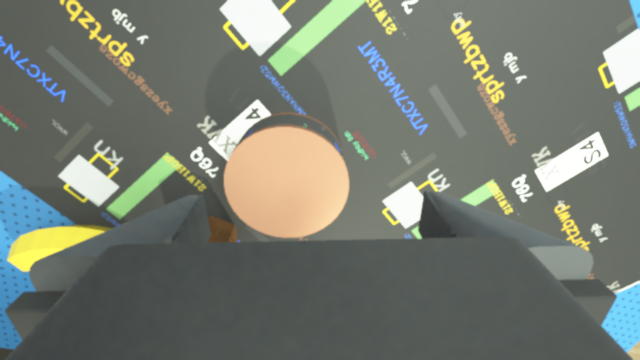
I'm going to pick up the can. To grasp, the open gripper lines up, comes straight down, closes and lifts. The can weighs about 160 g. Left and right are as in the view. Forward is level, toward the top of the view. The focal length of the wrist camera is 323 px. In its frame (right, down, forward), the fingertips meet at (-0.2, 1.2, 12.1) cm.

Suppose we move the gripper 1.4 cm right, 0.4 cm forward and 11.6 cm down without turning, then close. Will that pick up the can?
No

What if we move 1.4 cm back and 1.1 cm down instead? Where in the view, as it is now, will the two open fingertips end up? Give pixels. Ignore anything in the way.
(220, 227) and (408, 224)

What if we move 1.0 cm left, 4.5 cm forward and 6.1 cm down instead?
(207, 67) and (374, 65)
